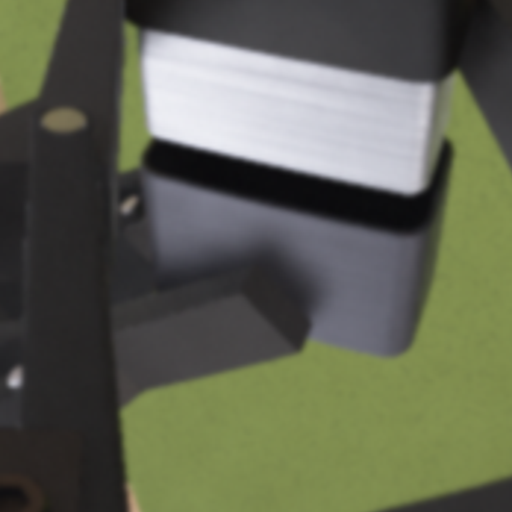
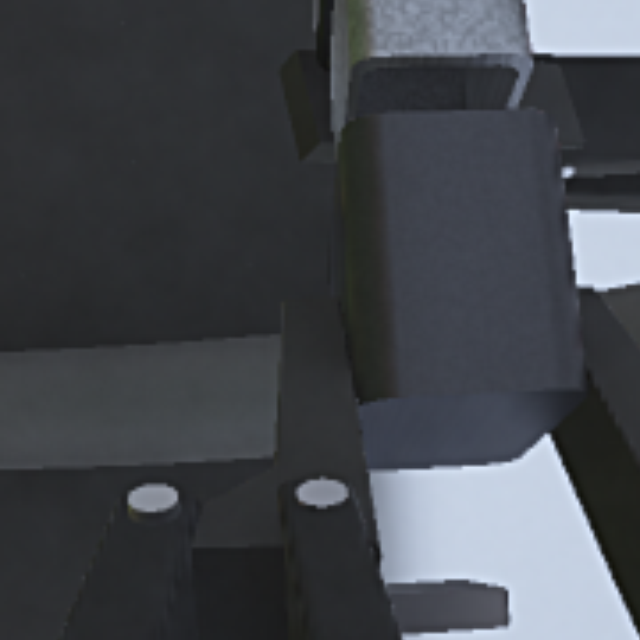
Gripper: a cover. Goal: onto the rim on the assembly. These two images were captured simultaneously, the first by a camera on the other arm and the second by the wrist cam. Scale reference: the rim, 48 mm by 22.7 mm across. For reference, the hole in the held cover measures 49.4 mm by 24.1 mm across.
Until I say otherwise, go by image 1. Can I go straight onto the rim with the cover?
Yes. It's lined up and straight, so slide it straight on.
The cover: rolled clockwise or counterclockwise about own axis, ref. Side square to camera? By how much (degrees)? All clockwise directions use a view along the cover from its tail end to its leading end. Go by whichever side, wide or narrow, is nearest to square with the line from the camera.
counterclockwise, 17 degrees
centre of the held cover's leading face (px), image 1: (298, 154)
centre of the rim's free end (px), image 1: (298, 119)
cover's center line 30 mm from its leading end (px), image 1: (295, 266)
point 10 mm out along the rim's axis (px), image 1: (298, 162)
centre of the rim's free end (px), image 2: (425, 136)
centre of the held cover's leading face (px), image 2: (429, 191)
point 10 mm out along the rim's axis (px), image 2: (431, 204)
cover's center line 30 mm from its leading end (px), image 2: (447, 408)
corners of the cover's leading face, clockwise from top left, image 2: (341, 111), (564, 106), (494, 250), (326, 256)
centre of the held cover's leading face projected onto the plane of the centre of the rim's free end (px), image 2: (425, 136)
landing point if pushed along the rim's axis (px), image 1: (298, 119)
